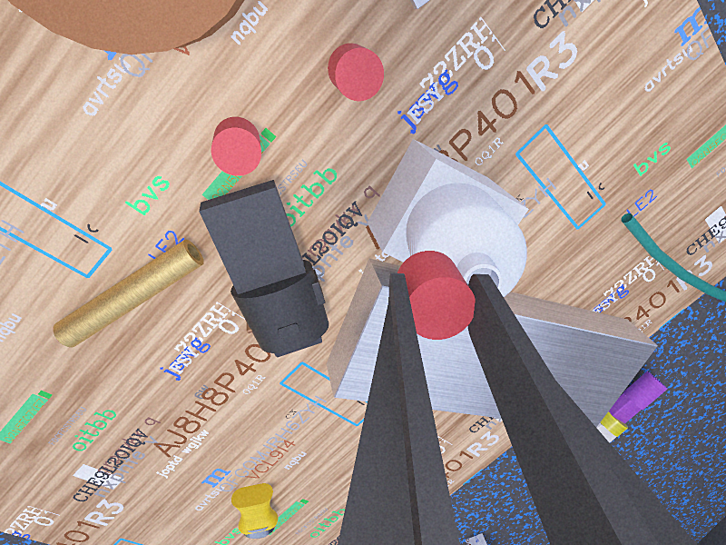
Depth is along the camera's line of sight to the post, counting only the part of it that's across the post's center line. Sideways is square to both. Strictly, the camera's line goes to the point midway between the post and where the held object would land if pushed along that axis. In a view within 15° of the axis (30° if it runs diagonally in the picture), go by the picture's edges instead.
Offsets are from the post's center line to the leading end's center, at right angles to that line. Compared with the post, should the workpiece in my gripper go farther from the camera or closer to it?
It should go farther from the camera.

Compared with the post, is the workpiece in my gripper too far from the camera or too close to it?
It's too close to the camera.

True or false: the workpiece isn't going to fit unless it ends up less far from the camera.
False

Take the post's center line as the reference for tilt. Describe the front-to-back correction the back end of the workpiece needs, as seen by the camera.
Leaning toward the camera

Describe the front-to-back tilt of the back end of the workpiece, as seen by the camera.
Leaning away from the camera

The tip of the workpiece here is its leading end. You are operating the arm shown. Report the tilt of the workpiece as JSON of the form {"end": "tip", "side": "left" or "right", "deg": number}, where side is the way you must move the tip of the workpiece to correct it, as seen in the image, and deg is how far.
{"end": "tip", "side": "right", "deg": 3.6}

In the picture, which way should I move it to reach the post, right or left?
right

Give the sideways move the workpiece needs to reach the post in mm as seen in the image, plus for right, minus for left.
+17 mm
